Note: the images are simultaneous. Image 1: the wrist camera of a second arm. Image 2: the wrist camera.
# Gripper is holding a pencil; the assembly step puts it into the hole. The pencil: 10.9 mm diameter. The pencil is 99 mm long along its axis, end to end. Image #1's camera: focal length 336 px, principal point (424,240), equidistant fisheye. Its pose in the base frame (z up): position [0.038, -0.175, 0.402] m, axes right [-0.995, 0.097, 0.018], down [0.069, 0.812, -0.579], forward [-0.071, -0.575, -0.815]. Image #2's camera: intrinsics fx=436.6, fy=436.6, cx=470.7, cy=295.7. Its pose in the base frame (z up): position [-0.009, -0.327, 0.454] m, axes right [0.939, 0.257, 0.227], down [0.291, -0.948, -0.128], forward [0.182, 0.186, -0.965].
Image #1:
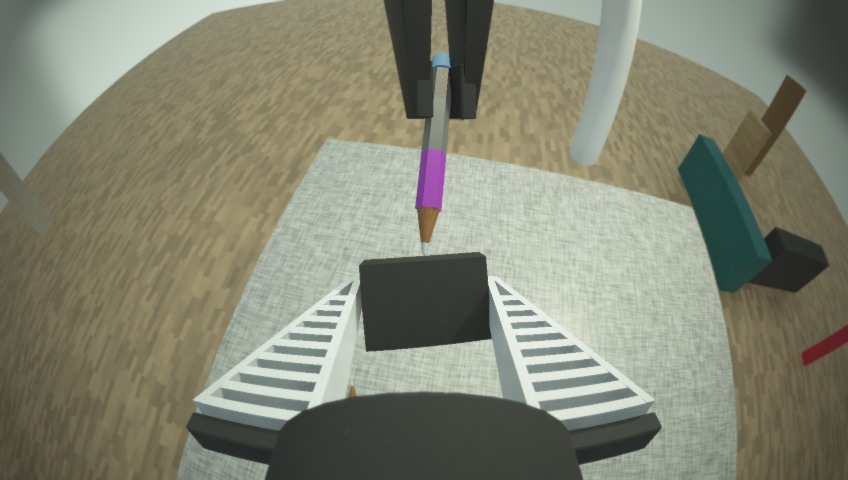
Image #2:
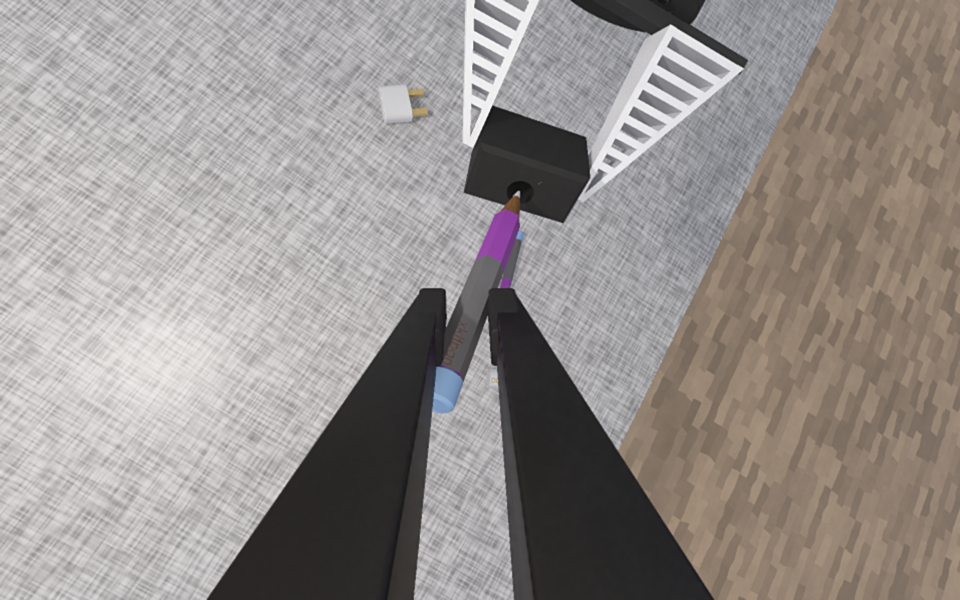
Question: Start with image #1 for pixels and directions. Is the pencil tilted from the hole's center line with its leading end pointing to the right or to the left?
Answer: Left
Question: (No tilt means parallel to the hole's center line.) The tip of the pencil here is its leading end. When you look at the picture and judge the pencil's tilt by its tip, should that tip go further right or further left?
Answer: The tip should go further right.
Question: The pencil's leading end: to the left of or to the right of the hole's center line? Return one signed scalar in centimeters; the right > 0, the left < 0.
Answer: +0.1
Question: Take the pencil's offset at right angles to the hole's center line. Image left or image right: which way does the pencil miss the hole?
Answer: Image right
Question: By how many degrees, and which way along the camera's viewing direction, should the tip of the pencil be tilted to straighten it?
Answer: 4.7° away from the camera
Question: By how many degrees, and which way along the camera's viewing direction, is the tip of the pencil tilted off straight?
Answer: 4.7° toward the camera
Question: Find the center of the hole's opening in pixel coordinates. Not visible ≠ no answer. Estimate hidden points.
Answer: (421,257)
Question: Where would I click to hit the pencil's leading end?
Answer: (423,254)
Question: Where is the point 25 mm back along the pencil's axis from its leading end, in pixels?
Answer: (429,195)
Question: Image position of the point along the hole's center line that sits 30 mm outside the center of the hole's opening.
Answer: (416,185)
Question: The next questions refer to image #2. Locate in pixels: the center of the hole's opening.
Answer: (520,192)
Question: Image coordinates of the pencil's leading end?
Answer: (518,192)
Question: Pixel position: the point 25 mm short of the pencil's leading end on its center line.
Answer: (503,231)
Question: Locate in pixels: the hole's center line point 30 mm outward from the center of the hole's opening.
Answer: (516,241)
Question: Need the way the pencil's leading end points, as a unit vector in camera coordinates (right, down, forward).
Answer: [0.30, -0.74, 0.61]
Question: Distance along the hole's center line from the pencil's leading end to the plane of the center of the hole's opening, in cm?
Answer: 0.1 cm
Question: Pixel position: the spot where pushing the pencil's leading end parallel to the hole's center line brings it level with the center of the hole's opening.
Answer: (518,190)
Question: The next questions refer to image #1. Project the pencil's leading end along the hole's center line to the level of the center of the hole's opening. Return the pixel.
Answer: (423,257)
